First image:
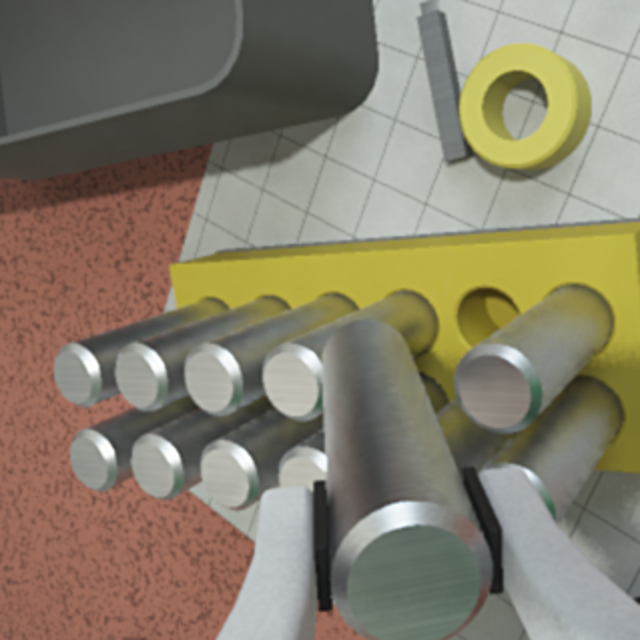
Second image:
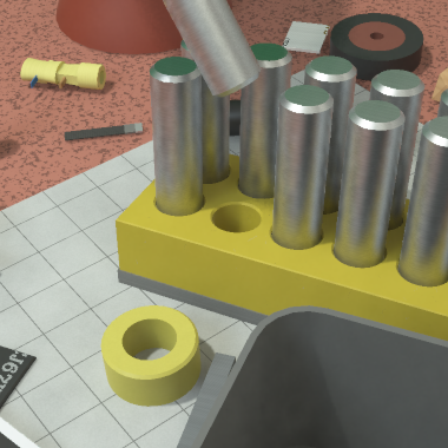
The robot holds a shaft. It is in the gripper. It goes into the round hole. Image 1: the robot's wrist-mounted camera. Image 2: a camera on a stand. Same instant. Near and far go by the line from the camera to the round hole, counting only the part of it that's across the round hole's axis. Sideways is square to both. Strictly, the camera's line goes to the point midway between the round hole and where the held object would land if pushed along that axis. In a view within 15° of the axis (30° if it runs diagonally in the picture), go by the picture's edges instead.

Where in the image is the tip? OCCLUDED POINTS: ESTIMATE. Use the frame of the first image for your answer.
(365, 359)

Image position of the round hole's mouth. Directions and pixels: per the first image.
(487, 321)

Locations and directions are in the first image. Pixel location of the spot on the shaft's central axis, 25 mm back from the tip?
(373, 396)

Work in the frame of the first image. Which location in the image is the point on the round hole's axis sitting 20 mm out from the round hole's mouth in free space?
(461, 338)

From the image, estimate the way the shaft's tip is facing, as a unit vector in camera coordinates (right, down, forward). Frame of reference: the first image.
[-0.09, -0.19, 0.98]

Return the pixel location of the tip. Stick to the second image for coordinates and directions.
(239, 86)

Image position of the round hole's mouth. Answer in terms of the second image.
(236, 216)

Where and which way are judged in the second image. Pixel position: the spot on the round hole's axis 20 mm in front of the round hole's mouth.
(237, 178)

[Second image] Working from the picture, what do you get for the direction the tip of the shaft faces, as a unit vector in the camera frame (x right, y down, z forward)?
[0.47, 0.83, 0.31]

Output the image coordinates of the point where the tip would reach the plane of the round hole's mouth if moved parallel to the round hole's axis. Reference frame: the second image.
(236, 227)

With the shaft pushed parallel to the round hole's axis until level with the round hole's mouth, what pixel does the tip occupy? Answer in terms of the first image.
(474, 298)

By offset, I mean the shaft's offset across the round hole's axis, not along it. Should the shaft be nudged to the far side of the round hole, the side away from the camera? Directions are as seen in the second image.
Yes

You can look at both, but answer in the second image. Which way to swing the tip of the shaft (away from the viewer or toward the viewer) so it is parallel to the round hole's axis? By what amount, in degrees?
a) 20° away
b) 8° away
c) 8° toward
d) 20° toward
a

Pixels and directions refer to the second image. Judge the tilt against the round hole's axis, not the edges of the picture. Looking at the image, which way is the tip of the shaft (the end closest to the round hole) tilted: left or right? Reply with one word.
right

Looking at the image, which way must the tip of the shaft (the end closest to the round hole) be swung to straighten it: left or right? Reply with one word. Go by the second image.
left

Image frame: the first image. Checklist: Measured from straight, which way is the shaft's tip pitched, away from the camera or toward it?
The tip is pitched 29° away from the camera.

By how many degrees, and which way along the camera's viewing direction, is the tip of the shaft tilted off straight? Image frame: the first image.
29° away from the camera
